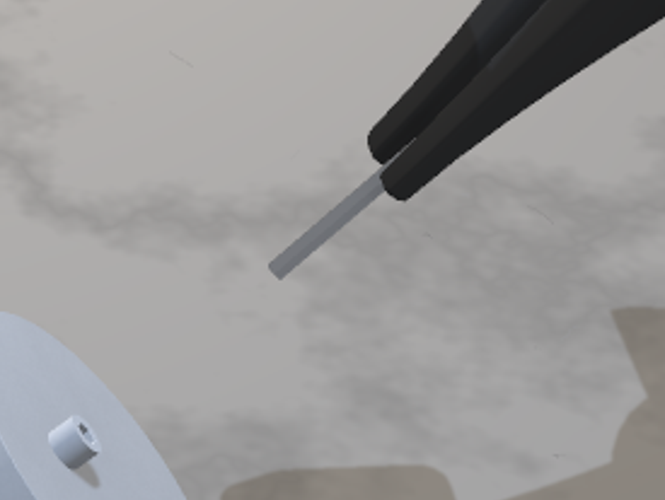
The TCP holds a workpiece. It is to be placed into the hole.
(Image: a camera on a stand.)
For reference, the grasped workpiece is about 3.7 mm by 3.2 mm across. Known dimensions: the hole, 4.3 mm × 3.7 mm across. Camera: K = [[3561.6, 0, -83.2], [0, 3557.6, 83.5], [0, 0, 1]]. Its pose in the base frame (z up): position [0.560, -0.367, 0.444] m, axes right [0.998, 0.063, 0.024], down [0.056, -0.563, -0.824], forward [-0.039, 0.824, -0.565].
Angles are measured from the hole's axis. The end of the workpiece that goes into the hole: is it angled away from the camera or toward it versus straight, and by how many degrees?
Toward the camera, 6.1°
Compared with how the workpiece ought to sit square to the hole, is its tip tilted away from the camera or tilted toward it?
Toward it
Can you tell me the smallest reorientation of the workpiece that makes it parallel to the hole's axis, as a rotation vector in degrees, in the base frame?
[5, 1, -6]
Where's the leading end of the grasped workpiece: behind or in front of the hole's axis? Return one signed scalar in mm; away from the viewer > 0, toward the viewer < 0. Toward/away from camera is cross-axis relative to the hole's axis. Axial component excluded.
4.9
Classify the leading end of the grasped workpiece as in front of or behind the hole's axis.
Behind
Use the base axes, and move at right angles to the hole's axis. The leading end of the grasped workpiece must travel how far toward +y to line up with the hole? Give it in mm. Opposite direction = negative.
-6.0
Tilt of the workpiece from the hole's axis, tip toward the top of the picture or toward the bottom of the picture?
Down
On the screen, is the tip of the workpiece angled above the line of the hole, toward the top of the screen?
No
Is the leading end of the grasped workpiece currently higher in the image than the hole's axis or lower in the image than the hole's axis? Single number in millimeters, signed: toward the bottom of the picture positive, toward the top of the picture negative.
-3.6
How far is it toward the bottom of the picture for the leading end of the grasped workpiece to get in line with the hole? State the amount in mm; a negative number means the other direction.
3.6
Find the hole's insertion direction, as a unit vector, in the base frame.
[-0.73, -0.13, -0.67]
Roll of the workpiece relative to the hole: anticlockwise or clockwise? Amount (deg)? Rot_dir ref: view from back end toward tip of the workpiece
Unclear from this view: somewhere between 24.0° clockwise and 27.0° anticlockwise. I'd look again from closer, or from another side.
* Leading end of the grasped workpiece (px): [273, 272]
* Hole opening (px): [86, 433]
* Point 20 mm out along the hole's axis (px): [178, 368]
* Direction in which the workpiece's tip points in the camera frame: [-0.73, 0.65, 0.19]
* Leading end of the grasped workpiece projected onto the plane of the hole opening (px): [81, 411]
